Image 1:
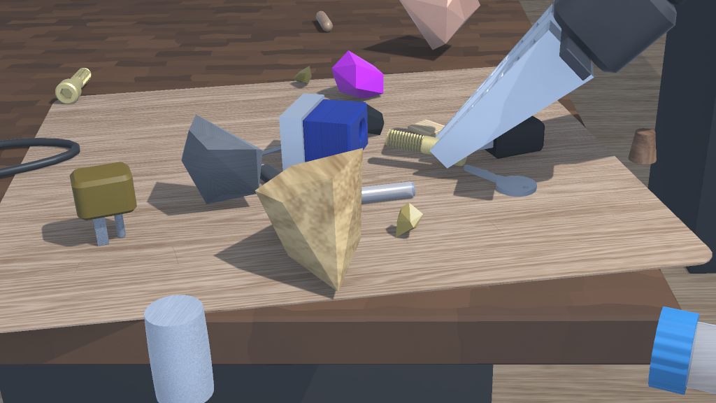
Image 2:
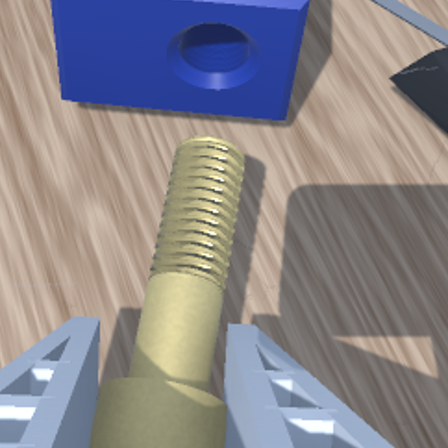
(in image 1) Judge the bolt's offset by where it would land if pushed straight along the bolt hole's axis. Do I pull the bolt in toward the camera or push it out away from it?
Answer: Pull it in toward the camera, 2.7 mm.
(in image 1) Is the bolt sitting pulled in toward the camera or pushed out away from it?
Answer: Pushed out away from the camera, 2.7 mm.
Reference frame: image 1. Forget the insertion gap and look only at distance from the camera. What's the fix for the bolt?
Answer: Move it toward the camera.
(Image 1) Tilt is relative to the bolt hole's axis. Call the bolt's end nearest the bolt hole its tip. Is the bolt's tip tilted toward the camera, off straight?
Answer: No.
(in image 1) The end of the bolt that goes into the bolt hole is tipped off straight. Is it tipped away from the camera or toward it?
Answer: away
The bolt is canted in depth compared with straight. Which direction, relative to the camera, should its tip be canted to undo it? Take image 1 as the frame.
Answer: Toward the camera
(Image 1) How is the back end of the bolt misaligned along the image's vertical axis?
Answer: Tilted down
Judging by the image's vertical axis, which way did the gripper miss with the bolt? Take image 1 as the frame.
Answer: Down
